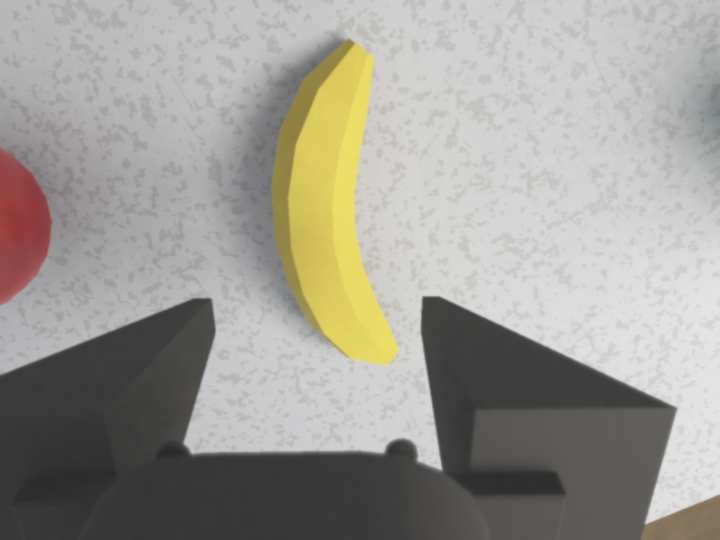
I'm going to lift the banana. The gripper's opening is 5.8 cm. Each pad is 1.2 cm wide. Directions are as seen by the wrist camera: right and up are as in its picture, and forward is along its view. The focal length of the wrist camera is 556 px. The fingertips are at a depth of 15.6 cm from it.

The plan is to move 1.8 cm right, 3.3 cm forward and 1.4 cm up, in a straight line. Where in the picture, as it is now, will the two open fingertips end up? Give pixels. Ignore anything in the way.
(292, 266) and (463, 265)

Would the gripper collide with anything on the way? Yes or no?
No

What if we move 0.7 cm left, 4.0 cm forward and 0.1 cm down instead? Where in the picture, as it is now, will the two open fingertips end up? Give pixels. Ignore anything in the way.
(225, 309) and (390, 308)

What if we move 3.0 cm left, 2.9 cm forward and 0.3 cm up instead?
(145, 297) and (320, 295)

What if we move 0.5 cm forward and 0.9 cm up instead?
(218, 282) and (419, 280)

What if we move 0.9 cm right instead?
(244, 314) and (451, 313)
